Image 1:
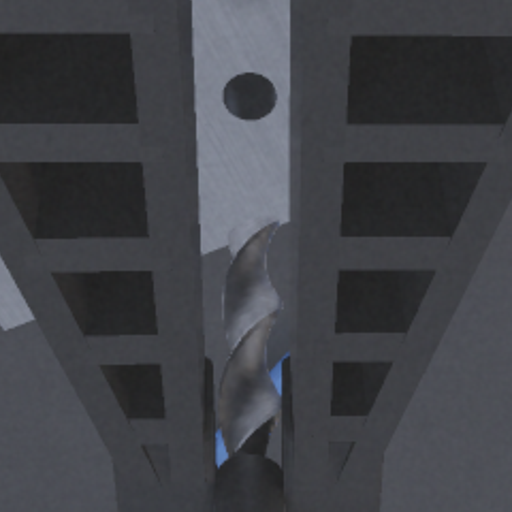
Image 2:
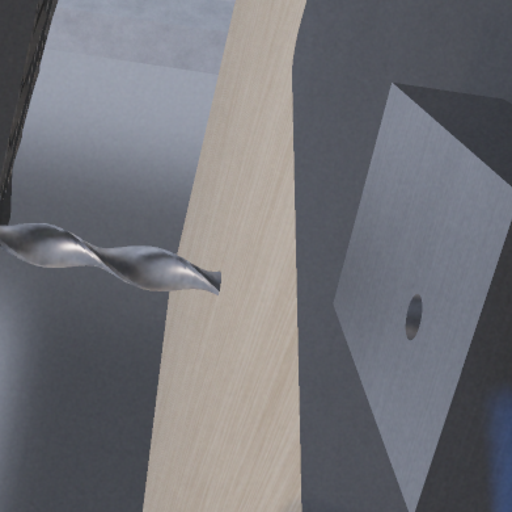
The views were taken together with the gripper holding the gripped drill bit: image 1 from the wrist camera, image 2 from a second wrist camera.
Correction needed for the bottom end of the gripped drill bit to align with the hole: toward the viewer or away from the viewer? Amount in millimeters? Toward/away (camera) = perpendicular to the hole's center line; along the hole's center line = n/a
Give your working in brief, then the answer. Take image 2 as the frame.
Image 2: leading end at [218, 283], hole at [413, 317]
Image 1: leading end at [253, 230], hole at [249, 96]
Let g be the gap along the axis, d the offset away from image 2's camera, and s the offset downward in image 2
s ≈ 0.0 mm
In image 2 it looks 24.5 mm out along the axis: 0.96 g + 0.29 d = 24.5
In image 1 it looks 0.0 mm across the axis (right is positive): -0.69 d + 0.72 s = 0.0
Solving: g = 25.5 mm, d = 0.0 mm
=> 0.0 mm
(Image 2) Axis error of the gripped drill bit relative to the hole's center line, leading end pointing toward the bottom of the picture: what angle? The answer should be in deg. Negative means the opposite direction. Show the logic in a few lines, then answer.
Leading end at [218, 283]
20 mm back along its center line: [73, 251]
If it were straight, that would be at [72, 257]
The difference has a component of 6.3 px toward the top of the picture
At about 7.34 px/mm, that's 6.3 / 7.34 = 0.9 mm
Its back end leans asin(0.9 / 20) = 3° that way, so its leading end points toward the bottom of the picture
=> 3
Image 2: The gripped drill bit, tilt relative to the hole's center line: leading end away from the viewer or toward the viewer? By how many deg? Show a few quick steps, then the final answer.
If it were straight, the gripped drill bit would be seen about 84° from end-on
It's seen about 83° from end-on
Its back end leans 84 - 83 = 1° toward the viewer, so its leading end points away from the viewer
=> away, 1°
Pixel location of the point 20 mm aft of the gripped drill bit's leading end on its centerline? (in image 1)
[251, 351]
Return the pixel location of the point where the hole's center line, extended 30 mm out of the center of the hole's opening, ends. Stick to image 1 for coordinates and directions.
[253, 256]
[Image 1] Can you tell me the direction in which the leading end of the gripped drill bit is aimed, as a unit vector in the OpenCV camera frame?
[-0.05, -0.69, 0.72]
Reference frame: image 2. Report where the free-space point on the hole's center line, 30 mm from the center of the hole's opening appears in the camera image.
[186, 277]
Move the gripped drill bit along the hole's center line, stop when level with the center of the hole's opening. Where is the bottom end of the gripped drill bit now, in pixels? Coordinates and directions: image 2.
[413, 317]
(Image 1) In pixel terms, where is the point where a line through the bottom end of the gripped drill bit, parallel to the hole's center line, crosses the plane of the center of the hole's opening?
[250, 96]
